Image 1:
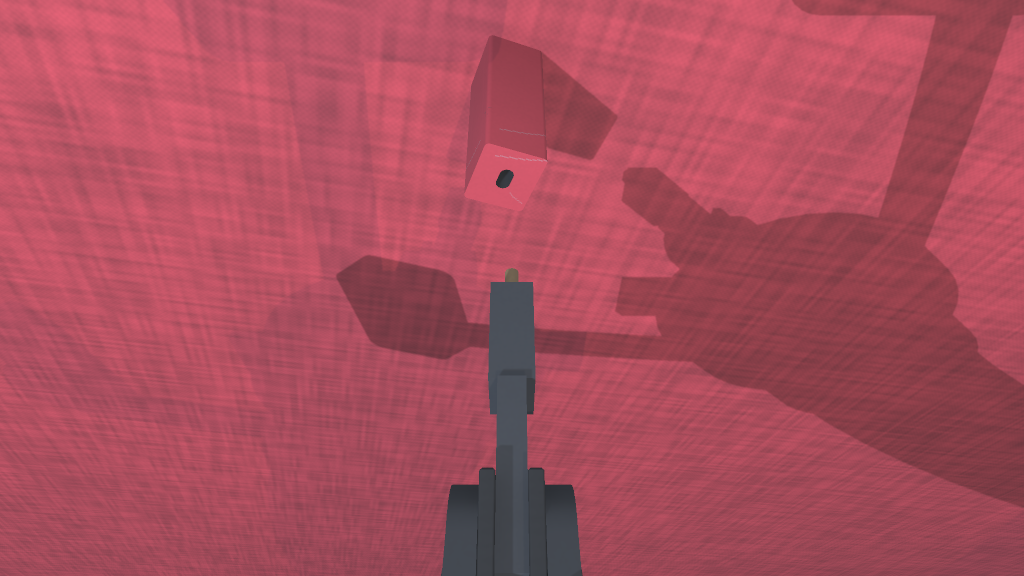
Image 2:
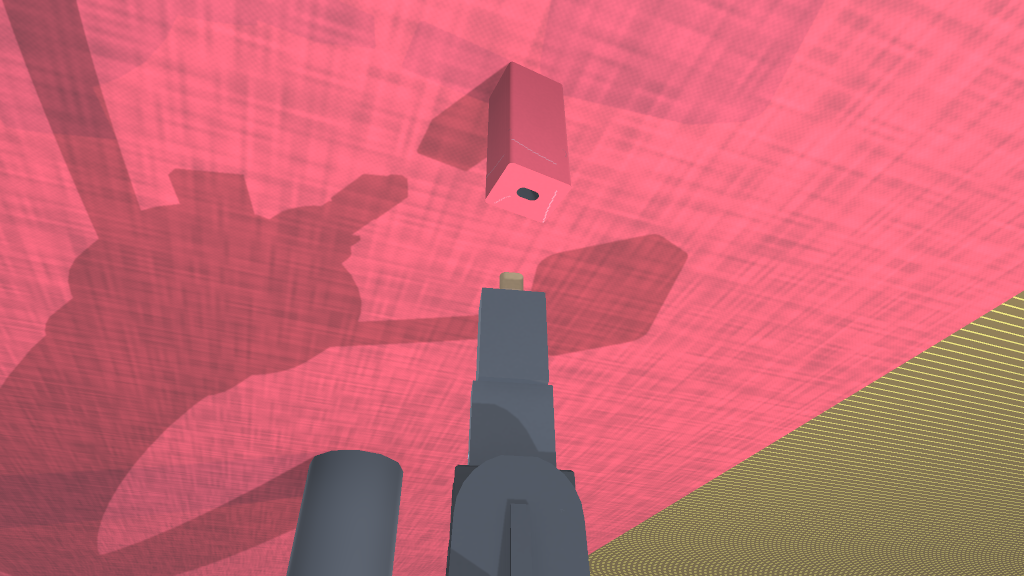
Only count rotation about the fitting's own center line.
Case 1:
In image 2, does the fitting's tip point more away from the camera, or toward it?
Away
